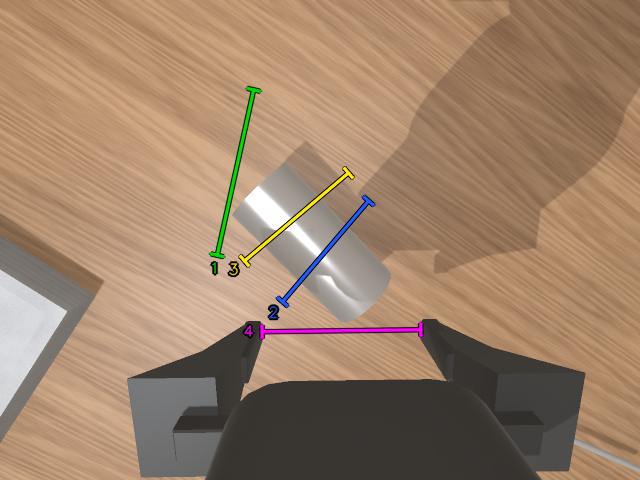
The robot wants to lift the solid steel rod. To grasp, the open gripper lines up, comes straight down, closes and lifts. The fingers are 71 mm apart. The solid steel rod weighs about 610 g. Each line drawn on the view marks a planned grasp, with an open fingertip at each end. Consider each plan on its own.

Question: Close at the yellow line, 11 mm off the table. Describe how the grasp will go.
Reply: It's held firmly, and lifts cleanly.

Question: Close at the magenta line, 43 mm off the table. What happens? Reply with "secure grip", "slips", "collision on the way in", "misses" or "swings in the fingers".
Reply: misses
